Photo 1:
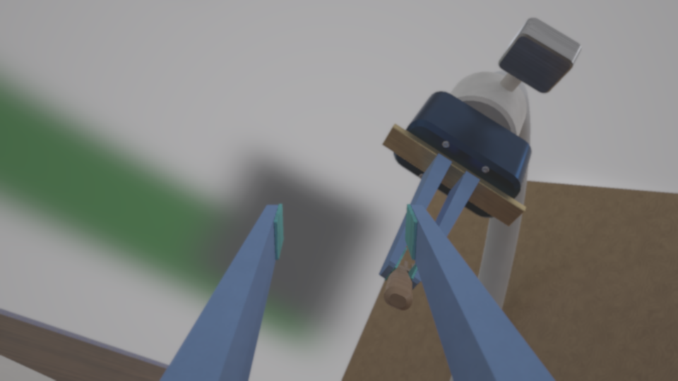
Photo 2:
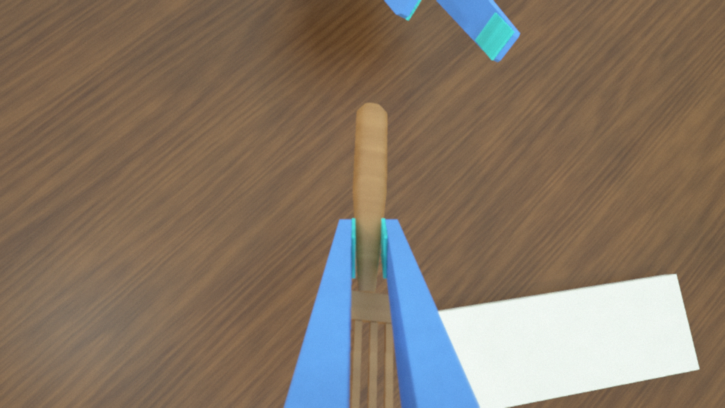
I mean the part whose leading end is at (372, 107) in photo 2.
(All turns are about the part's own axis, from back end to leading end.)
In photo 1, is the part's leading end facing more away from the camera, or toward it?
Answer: toward
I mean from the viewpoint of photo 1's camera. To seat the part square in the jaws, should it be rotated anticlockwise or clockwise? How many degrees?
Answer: clockwise, 11°
